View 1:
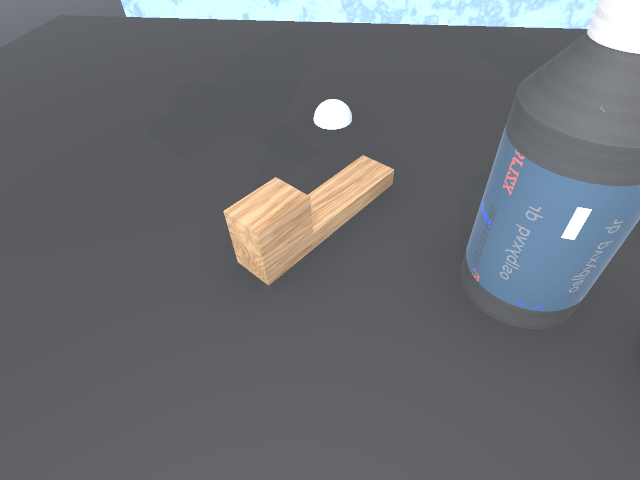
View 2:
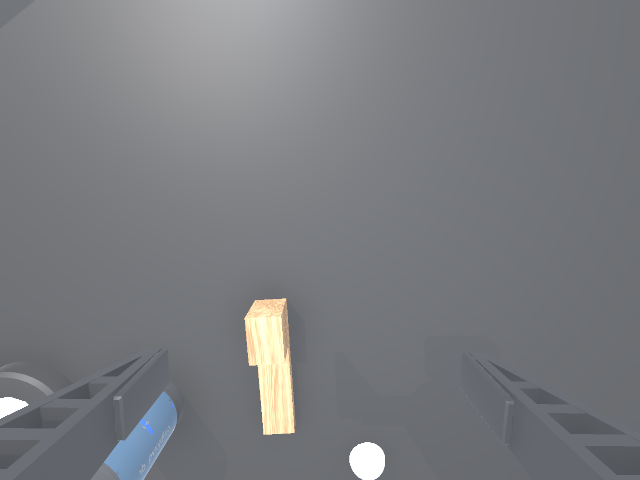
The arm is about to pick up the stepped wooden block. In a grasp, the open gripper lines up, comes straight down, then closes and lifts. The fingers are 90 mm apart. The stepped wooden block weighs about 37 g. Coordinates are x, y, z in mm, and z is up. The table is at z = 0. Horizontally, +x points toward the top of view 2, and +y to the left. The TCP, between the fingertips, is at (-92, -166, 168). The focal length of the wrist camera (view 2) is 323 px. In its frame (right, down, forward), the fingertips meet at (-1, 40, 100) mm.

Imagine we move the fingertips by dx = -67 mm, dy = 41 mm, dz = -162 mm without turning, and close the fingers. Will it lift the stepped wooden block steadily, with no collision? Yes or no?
Yes

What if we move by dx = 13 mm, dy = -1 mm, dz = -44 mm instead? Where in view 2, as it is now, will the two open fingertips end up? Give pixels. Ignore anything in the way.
(216, 285) and (420, 288)

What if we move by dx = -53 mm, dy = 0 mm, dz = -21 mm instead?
(202, 462) and (429, 465)

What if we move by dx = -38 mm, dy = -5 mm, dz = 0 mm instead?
(192, 475) and (467, 477)

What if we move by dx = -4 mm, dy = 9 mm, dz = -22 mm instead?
(174, 344) and (411, 347)

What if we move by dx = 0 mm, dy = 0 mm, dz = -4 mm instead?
(175, 359) and (454, 362)

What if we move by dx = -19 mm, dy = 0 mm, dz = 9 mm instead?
(160, 442) and (469, 446)

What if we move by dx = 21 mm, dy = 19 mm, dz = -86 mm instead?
(202, 249) and (362, 252)
